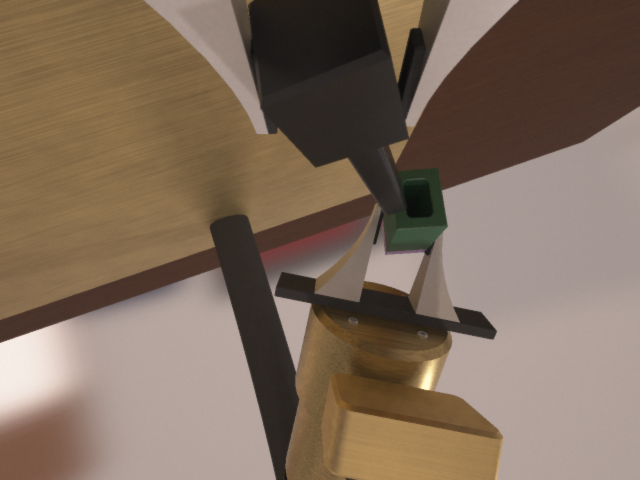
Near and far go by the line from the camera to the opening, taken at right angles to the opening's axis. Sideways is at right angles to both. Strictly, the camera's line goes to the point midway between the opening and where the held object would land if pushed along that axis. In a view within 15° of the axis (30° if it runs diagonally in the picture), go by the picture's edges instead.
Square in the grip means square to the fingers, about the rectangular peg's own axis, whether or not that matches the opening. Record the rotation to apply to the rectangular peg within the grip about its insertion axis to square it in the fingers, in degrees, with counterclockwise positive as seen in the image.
-6°
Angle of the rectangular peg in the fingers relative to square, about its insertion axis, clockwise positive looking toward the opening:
-6°
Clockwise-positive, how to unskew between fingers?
+6°
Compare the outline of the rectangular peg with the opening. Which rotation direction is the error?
Counterclockwise
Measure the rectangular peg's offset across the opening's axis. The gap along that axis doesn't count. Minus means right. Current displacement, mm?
9.6 mm
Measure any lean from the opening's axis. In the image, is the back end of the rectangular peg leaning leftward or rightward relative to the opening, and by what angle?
Leftward, 12°
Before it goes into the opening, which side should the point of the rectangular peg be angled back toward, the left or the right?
It should be angled back toward the left.
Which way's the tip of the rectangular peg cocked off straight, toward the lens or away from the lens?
Away
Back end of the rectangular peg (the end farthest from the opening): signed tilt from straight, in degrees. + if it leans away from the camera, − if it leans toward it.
-11°
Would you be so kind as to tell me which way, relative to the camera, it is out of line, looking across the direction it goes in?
Toward the camera
